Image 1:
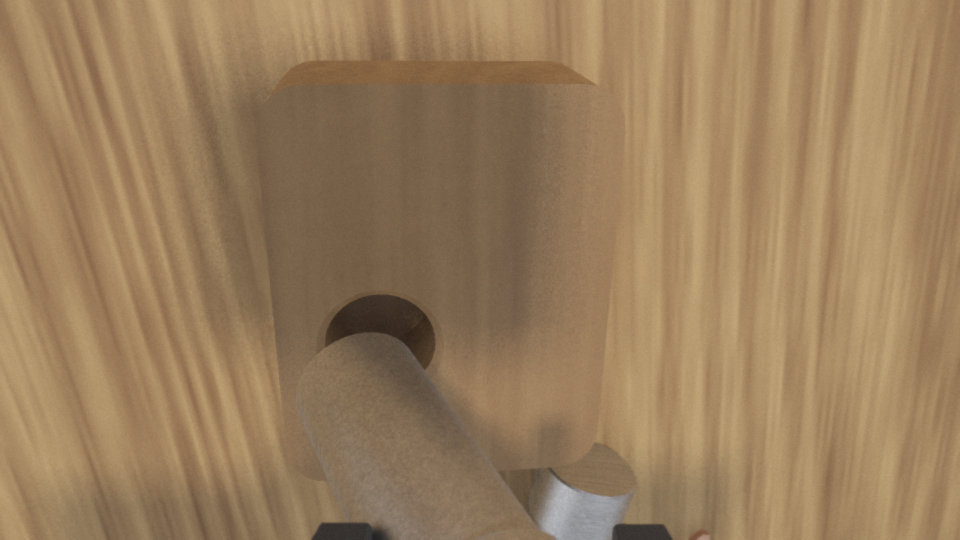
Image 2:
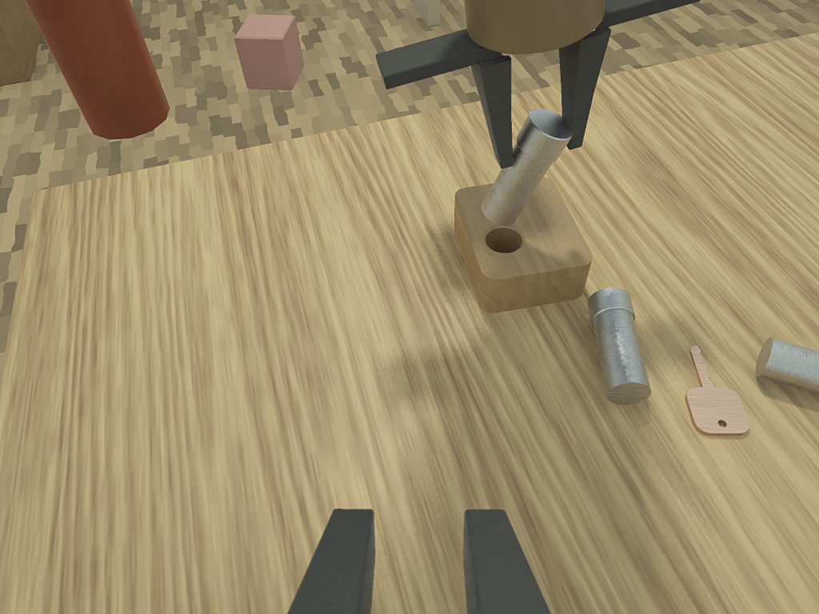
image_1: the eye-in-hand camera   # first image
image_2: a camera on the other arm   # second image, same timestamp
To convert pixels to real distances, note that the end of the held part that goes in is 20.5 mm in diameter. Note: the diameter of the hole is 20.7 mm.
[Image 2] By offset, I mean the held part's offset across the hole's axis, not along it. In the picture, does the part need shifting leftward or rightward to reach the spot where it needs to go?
It needs shifting rightward.
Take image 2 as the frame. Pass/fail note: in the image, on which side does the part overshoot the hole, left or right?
Left
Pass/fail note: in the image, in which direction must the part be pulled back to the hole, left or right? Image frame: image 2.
Right
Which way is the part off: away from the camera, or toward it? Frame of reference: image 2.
away
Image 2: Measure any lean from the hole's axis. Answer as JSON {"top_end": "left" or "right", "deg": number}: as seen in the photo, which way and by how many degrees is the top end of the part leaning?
{"top_end": "right", "deg": 20}
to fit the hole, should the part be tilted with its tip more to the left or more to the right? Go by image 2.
right
